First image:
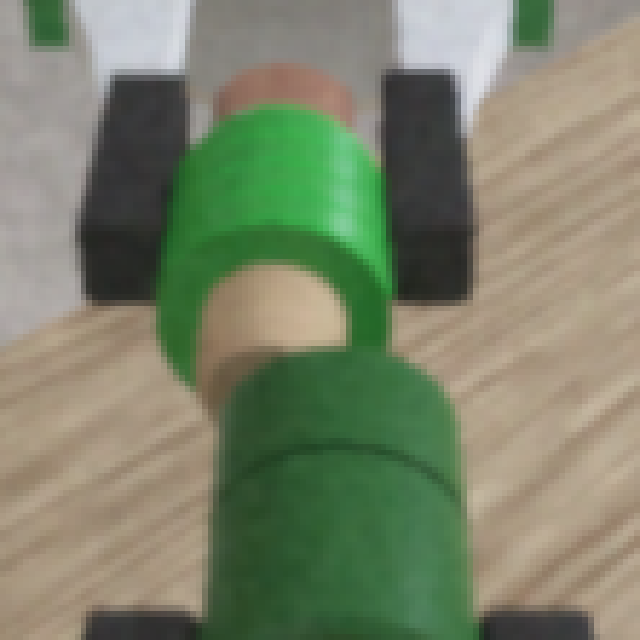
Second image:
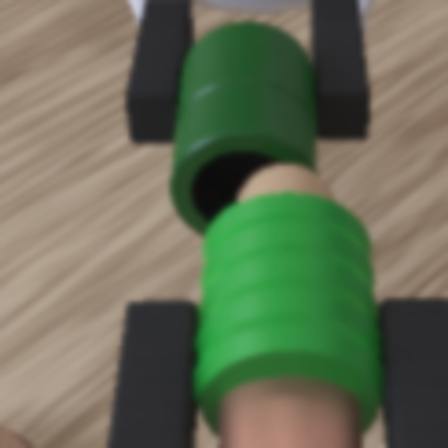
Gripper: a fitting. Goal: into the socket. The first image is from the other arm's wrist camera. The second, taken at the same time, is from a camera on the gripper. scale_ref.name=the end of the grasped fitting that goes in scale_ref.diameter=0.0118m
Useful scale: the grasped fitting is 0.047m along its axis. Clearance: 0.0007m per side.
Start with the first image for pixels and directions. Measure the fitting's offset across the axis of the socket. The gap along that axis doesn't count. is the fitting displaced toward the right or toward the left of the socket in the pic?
toward the left
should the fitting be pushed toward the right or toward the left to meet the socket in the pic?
toward the right
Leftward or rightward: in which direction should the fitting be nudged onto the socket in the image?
Rightward
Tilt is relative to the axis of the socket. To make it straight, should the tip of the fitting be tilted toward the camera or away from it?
The tip should be tilted 3.3° away from the camera.
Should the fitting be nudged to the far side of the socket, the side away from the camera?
Yes
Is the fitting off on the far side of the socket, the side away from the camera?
No
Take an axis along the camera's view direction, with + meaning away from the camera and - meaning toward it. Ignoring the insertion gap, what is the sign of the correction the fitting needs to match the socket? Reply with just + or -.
+
